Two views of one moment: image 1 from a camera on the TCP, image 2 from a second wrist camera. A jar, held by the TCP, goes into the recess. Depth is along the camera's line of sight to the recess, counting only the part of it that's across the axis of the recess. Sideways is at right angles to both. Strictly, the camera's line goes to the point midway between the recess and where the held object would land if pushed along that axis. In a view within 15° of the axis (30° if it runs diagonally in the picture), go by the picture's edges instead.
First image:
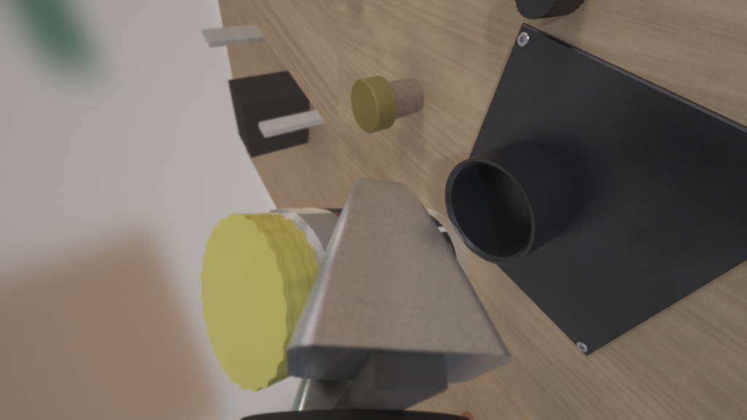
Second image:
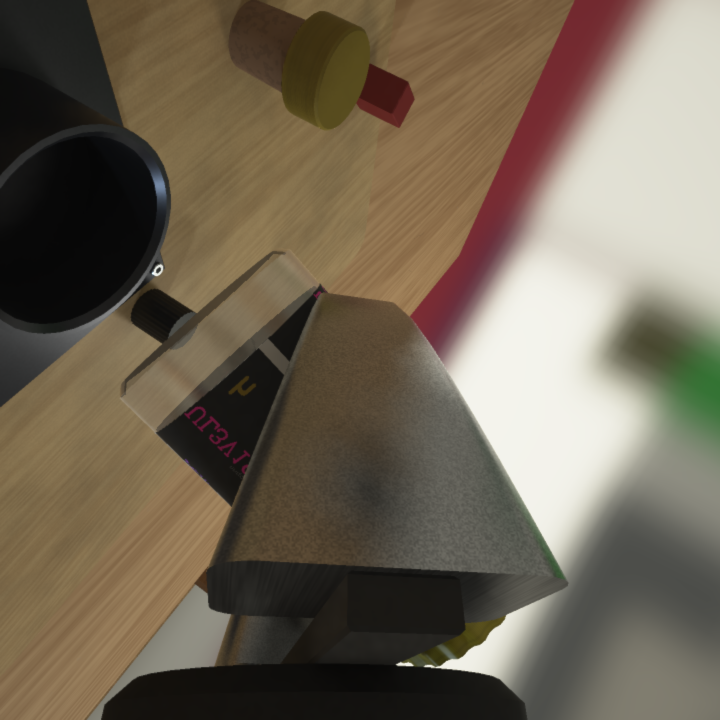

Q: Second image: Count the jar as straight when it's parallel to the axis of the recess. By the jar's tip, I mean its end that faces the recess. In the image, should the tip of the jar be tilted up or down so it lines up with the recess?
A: down
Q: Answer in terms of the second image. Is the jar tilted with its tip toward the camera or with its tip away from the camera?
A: It's tilted 25° with its tip toward the camera.
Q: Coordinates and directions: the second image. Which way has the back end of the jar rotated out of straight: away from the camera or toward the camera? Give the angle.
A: Away from the camera, 25°
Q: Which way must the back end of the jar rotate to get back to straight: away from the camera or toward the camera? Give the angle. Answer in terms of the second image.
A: Toward the camera, 25°
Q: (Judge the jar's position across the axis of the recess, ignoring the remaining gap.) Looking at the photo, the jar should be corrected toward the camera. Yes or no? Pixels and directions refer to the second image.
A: No
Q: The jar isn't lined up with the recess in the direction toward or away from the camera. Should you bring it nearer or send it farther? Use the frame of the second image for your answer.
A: Farther
